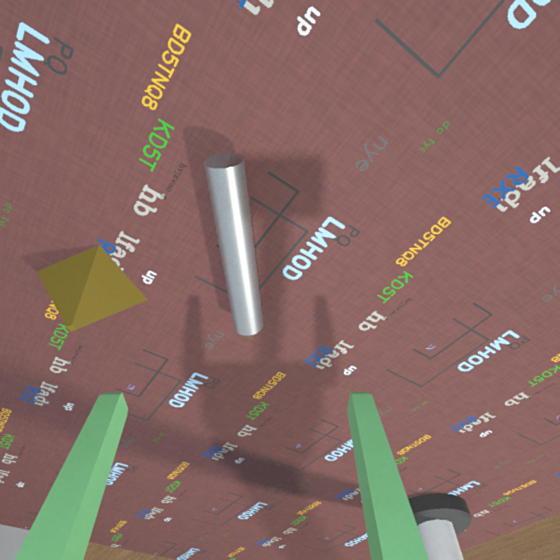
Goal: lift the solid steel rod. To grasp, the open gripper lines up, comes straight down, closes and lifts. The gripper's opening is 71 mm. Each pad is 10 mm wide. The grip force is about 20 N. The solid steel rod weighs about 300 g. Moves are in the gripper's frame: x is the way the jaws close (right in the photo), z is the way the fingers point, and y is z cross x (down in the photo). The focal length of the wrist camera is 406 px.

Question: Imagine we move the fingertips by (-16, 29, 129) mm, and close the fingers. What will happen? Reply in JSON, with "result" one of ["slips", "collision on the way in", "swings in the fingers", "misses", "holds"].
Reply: {"result": "holds"}

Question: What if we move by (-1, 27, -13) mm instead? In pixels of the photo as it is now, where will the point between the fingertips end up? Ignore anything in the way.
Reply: (236, 481)

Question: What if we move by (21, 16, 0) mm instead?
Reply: (301, 427)
